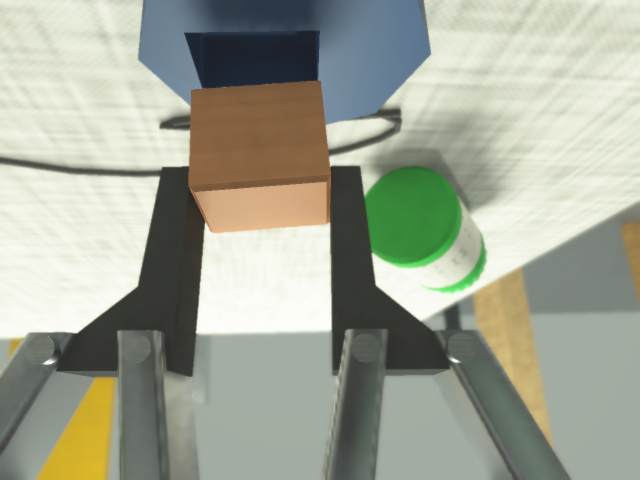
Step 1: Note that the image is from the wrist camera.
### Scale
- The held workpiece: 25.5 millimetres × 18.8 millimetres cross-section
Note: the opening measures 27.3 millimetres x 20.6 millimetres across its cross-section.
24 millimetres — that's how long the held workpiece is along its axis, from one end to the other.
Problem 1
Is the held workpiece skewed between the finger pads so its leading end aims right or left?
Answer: left

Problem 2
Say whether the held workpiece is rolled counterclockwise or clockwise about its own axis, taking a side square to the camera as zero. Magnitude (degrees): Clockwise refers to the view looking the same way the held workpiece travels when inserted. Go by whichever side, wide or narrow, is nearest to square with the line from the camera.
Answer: counterclockwise, 5°

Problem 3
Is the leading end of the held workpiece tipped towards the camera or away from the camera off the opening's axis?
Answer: away

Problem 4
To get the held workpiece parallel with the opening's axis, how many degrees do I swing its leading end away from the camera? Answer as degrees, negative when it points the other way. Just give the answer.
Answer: -7

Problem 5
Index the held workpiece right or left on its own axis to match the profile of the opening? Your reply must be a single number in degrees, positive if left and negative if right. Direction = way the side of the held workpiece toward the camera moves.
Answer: -1

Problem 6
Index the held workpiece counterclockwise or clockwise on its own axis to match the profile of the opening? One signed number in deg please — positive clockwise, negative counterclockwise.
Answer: 1

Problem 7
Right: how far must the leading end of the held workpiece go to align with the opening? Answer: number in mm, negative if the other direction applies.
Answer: -1
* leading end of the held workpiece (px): (261, 112)
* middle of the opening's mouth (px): (257, 65)
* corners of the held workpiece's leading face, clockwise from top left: (196, 89), (315, 80), (317, 133), (214, 140)
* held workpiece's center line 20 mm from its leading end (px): (265, 193)
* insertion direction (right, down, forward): [-0.04, -0.95, 0.32]
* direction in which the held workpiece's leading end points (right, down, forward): [-0.09, -0.90, 0.42]
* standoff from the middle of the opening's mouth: 12 mm
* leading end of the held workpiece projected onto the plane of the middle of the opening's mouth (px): (261, 66)
